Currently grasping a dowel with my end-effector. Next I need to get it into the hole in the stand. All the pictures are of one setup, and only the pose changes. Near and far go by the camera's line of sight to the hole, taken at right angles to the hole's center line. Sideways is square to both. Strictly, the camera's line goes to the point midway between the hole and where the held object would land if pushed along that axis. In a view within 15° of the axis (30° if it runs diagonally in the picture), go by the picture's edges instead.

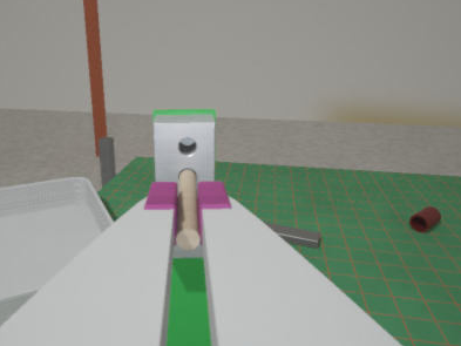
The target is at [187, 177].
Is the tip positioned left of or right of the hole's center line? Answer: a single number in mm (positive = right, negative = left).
-0.1
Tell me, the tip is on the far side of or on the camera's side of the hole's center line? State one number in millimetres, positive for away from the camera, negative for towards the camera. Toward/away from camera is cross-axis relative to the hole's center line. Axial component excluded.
-0.1
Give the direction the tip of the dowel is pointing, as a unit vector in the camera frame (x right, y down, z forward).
[-0.02, -0.30, 0.95]

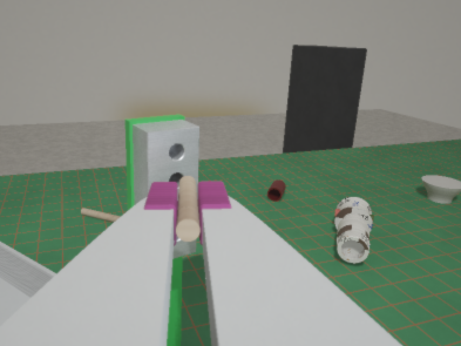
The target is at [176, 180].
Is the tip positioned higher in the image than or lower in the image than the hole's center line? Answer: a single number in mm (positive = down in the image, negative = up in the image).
-1.5
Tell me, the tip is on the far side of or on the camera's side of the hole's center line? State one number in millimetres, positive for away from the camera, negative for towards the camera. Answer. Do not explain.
-1.3
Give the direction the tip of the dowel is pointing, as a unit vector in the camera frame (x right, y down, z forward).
[-0.02, -0.20, 0.98]

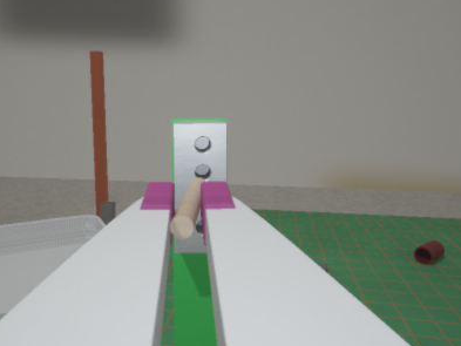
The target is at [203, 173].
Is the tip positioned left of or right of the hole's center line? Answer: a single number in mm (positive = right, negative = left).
-2.6
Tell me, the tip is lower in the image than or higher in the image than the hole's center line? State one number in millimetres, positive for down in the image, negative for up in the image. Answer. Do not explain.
1.8
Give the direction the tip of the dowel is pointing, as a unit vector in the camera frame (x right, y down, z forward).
[0.11, -0.16, 0.98]

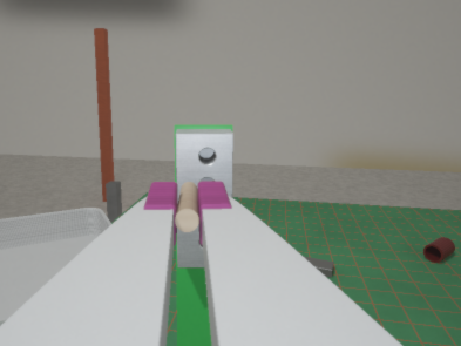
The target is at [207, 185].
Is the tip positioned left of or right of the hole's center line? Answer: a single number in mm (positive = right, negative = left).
-7.7
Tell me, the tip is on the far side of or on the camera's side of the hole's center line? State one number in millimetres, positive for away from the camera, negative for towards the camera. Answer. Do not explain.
-1.1
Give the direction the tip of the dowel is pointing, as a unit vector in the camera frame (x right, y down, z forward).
[-0.01, -0.09, 1.00]

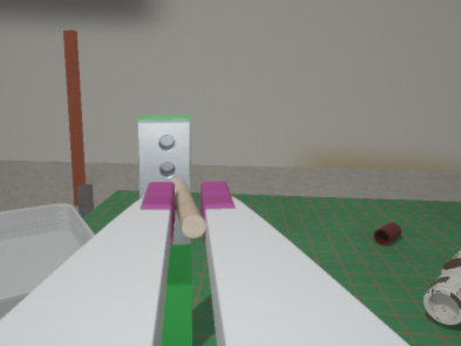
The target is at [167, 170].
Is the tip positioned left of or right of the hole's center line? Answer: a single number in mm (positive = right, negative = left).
3.7
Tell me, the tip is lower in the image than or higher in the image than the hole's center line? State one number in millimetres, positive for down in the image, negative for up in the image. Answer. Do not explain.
0.6
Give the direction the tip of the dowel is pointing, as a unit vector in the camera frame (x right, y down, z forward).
[-0.15, -0.16, 0.98]

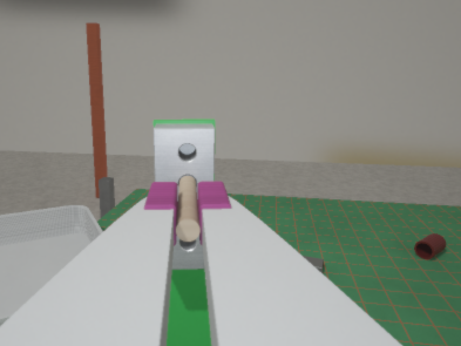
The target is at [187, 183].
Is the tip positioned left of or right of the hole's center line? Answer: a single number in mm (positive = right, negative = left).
0.0
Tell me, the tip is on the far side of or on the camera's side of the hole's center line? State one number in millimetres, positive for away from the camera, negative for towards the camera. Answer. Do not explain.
0.0
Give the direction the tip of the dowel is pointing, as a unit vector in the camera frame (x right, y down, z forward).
[-0.02, -0.20, 0.98]

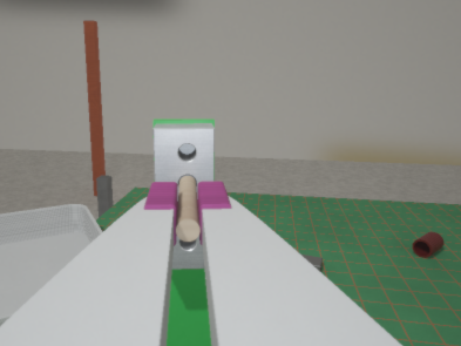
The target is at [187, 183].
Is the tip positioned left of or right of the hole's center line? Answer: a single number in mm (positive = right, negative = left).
0.0
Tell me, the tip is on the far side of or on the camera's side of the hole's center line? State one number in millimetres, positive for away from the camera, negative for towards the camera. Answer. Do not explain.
0.0
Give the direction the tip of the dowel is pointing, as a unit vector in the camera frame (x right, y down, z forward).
[-0.02, -0.20, 0.98]

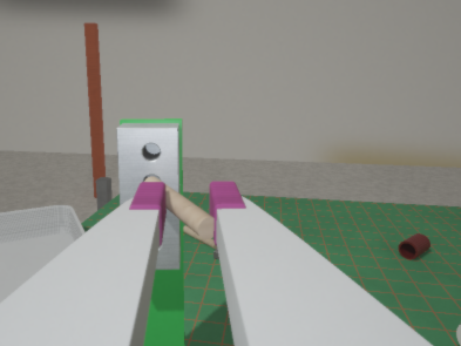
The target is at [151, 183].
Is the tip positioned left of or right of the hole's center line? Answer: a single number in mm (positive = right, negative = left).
0.0
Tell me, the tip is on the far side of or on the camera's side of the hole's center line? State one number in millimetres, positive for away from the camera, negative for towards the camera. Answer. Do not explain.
0.0
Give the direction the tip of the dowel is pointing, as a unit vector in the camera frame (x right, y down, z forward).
[-0.44, -0.19, 0.88]
